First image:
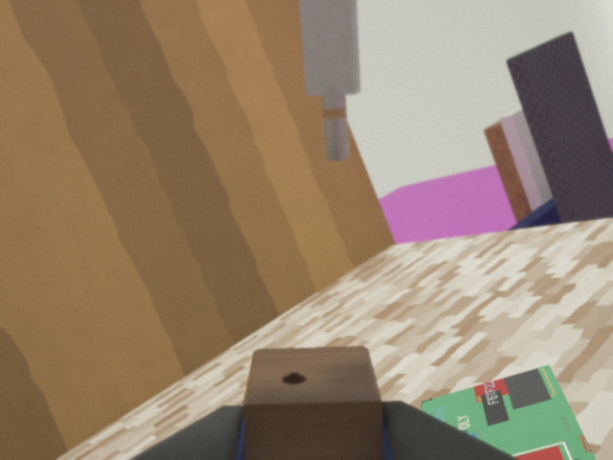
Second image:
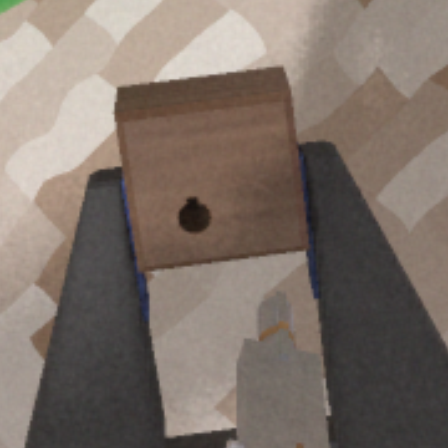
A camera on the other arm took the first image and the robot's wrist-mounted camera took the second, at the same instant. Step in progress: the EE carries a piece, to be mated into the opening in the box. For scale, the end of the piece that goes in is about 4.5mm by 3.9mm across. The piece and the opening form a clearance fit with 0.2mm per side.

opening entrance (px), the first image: [294, 378]
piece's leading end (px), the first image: [337, 158]
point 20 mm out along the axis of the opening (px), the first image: [290, 269]
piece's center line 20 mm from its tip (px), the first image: [329, 31]
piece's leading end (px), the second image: [274, 311]
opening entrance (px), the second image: [194, 218]
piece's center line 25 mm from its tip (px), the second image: [282, 437]
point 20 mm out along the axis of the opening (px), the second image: [197, 268]
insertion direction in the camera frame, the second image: [-0.07, -0.33, 0.94]
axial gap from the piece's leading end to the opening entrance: 38.5 mm
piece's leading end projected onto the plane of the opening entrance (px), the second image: [257, 207]
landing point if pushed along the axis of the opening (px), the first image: [341, 376]

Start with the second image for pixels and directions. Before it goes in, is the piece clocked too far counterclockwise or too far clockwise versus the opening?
clockwise

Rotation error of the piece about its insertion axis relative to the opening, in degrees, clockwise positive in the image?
+22

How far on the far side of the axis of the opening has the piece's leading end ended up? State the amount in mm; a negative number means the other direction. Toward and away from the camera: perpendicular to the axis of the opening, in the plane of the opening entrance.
-0.6

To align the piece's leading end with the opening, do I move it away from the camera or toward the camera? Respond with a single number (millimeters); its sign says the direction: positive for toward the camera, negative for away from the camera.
-0.6

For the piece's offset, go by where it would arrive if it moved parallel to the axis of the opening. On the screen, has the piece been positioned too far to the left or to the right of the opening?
It has been positioned too far to the right.

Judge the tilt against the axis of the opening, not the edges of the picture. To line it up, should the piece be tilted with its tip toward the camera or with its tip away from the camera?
Tilt it 8° with its tip away from the camera.

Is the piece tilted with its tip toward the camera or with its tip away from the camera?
It's tilted 8° with its tip toward the camera.

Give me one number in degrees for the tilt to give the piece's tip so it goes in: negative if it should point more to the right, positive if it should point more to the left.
+3°

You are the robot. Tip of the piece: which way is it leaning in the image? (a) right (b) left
a

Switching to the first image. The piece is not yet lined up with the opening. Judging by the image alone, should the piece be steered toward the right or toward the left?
Toward the left

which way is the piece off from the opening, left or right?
right

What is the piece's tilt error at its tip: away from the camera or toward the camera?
The tip is off by 8° away from the camera.

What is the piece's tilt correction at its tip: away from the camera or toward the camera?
The tip needs 8° toward the camera.
